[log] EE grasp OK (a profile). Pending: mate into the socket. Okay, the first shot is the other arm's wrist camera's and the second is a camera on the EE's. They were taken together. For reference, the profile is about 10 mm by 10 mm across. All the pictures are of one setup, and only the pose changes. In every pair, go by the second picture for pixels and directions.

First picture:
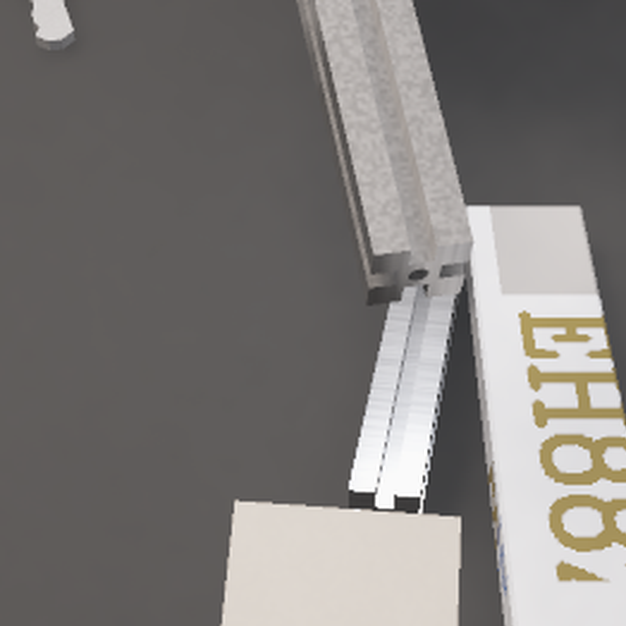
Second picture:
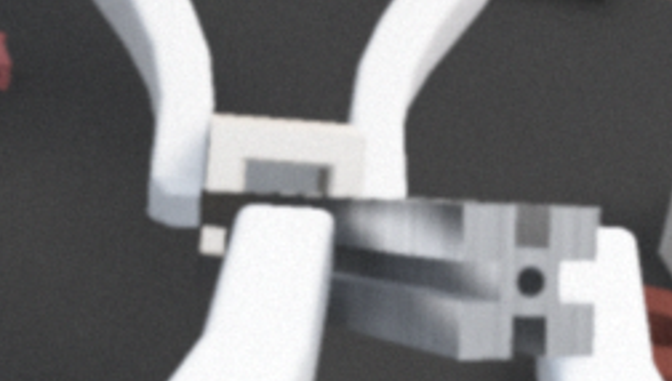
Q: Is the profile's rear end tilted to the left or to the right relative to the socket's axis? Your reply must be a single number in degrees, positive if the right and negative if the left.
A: 16
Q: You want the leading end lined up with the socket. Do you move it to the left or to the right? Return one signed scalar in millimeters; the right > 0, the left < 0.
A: 5.4
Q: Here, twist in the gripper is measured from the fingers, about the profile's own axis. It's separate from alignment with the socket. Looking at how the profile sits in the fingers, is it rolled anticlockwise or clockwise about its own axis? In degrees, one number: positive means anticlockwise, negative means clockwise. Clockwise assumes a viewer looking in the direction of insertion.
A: 2
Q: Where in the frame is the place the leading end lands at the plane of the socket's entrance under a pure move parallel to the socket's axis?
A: (240, 205)

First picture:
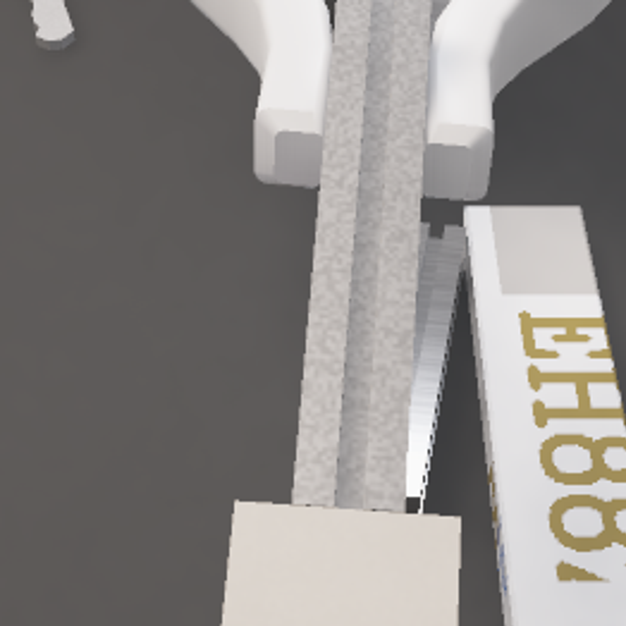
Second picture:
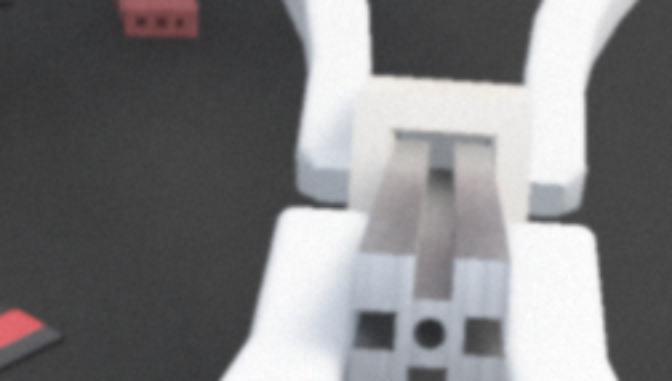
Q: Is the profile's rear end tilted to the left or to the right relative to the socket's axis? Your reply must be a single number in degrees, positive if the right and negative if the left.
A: 0
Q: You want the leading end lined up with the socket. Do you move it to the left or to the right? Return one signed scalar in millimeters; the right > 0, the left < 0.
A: 0.0
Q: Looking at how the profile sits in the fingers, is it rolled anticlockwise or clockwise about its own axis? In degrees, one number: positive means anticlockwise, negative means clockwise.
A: 0
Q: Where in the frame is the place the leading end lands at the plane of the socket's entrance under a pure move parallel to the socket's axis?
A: (439, 185)

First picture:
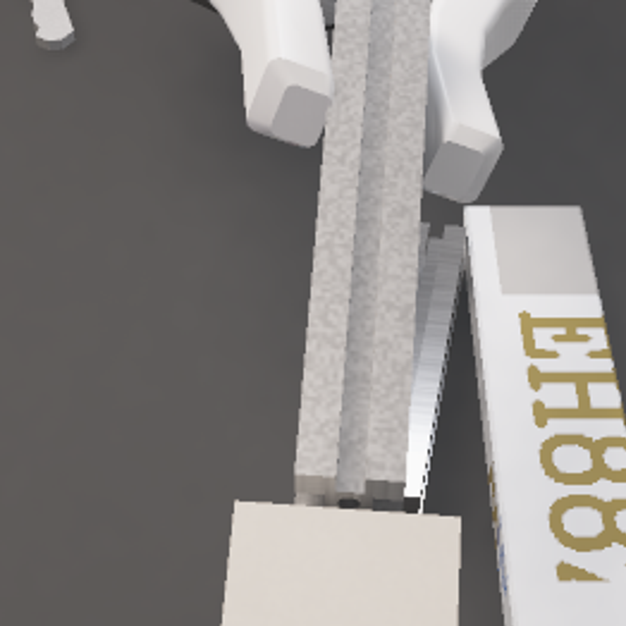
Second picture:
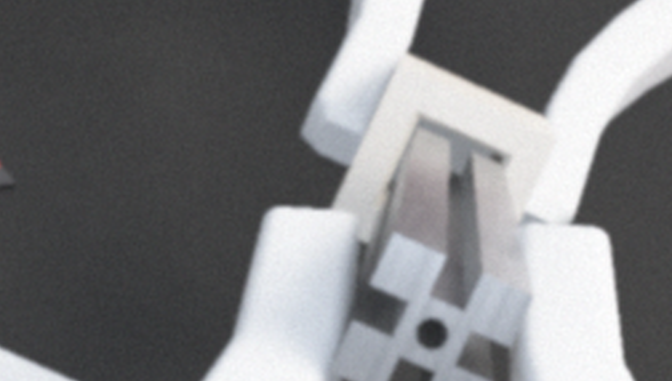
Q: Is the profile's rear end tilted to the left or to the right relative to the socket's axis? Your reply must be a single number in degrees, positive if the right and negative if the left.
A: 0
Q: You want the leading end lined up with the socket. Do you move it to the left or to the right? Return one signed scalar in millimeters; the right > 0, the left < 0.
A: 0.0
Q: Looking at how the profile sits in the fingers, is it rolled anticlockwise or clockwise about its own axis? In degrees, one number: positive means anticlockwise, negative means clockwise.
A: -21
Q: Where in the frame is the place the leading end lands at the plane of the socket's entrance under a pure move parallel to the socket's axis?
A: (441, 181)

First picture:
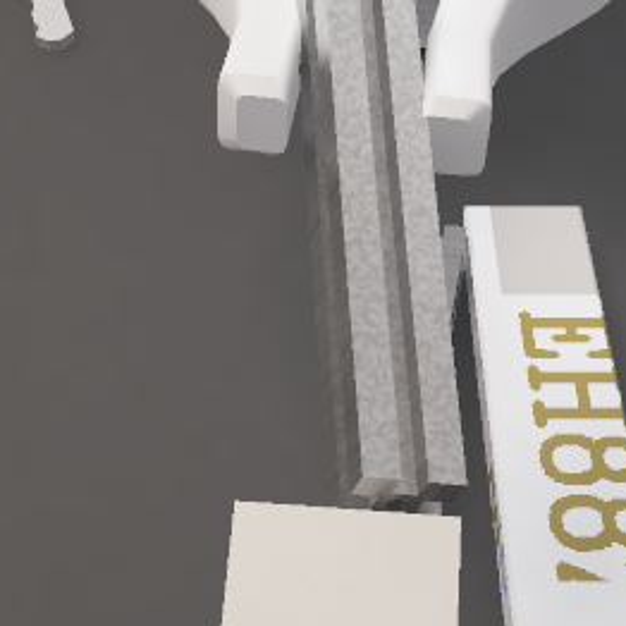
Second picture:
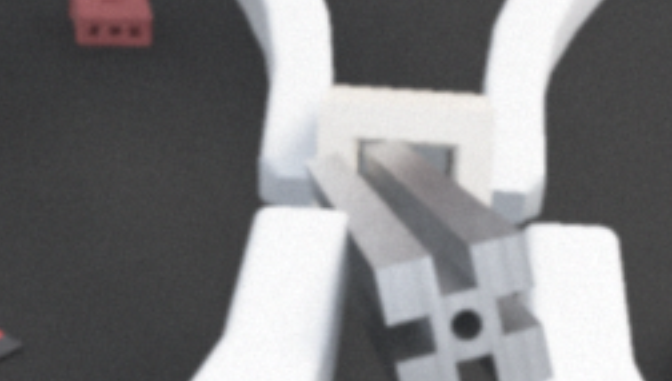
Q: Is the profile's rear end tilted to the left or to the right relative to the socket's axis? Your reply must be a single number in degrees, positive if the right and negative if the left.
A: 7
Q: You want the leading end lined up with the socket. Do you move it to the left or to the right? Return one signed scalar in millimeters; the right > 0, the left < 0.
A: 4.4
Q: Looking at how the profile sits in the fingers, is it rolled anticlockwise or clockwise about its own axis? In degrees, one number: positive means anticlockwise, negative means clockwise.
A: 16
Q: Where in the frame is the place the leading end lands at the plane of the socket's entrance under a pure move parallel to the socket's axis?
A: (362, 188)
